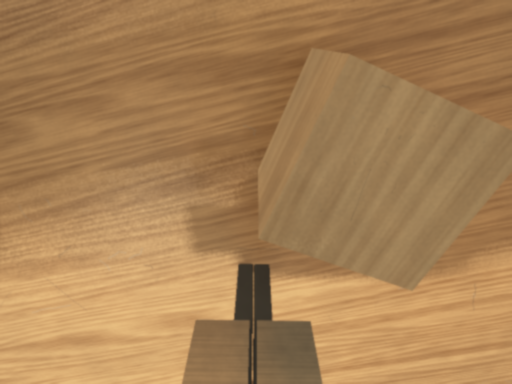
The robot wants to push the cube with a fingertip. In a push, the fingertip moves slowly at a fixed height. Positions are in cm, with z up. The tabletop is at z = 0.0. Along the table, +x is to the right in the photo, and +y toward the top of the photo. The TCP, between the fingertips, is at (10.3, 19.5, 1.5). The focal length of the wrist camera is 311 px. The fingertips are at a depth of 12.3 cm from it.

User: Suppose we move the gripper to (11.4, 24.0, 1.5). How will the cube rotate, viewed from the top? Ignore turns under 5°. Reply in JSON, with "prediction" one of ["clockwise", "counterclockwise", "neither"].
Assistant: {"prediction": "clockwise"}

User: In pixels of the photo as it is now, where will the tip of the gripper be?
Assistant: (285, 178)

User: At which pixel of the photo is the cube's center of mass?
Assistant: (358, 159)

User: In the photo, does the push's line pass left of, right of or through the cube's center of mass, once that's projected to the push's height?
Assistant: Left of it
